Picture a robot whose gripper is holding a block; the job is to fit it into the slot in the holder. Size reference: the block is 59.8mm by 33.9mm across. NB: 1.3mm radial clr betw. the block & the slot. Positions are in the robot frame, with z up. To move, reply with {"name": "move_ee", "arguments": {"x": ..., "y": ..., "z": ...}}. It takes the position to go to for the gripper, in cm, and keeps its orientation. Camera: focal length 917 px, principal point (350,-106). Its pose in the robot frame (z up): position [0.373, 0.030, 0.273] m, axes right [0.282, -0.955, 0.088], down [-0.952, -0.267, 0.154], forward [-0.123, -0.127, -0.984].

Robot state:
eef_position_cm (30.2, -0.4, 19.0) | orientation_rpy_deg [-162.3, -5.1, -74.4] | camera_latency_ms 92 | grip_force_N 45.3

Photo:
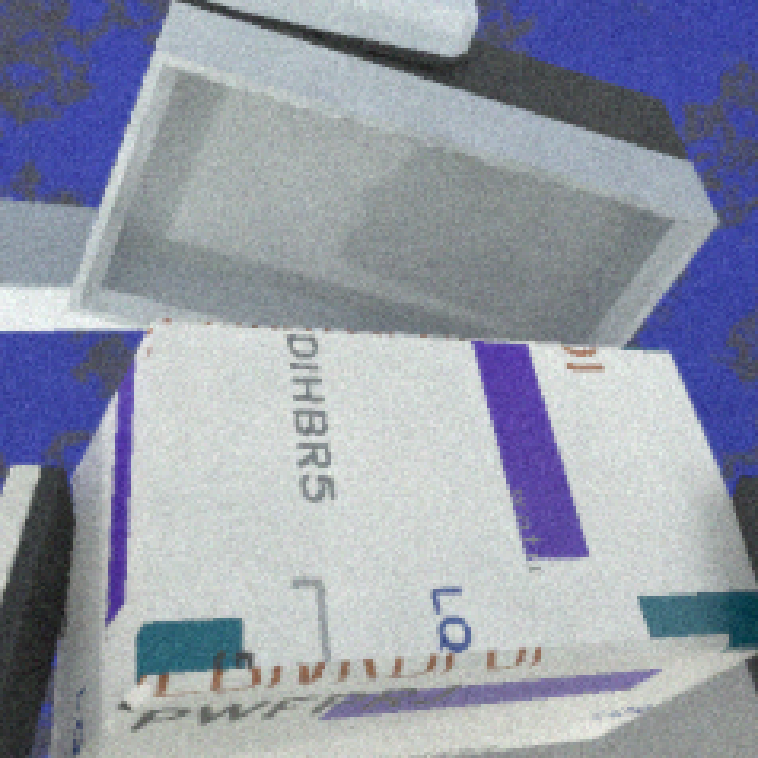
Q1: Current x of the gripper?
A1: 30.2 cm
